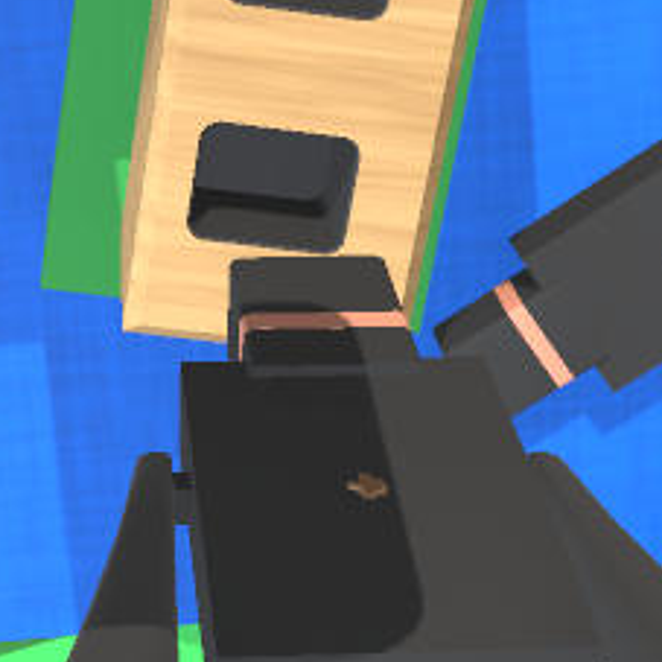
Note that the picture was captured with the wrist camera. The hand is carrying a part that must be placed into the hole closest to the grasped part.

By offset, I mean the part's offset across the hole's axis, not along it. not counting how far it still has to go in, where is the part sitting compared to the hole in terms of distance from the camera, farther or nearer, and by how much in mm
farther, 4 mm

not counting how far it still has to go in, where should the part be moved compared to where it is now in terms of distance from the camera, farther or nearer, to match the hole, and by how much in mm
nearer, 4 mm

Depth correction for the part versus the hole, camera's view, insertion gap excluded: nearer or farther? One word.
nearer

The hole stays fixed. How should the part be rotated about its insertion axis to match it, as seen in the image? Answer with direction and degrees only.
clockwise 8 degrees

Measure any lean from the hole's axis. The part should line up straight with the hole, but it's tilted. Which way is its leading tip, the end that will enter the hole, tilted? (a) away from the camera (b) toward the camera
b

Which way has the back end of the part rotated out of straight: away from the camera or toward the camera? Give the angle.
Away from the camera, 7°
